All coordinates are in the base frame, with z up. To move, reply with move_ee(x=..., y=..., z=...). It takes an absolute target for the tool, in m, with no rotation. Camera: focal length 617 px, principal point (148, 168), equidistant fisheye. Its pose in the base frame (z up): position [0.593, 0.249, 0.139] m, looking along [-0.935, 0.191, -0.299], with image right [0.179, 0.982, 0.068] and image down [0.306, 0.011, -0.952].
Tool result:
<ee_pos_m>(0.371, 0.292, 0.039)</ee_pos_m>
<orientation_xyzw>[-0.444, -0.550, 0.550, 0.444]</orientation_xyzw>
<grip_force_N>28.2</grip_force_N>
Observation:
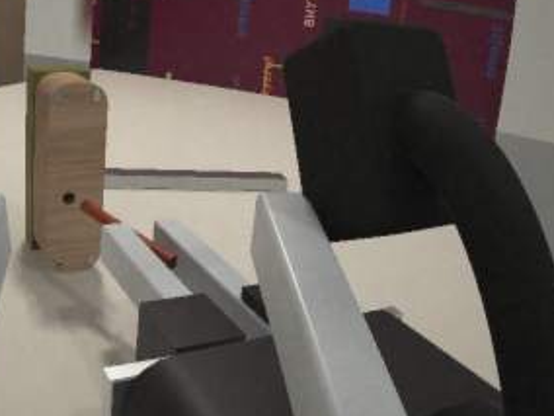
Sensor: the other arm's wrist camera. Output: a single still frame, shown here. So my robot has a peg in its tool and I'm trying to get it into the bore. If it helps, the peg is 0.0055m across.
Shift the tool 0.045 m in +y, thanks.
move_ee(x=0.371, y=0.337, z=0.039)
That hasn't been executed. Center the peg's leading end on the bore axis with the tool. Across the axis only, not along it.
move_ee(x=0.371, y=0.290, z=0.035)
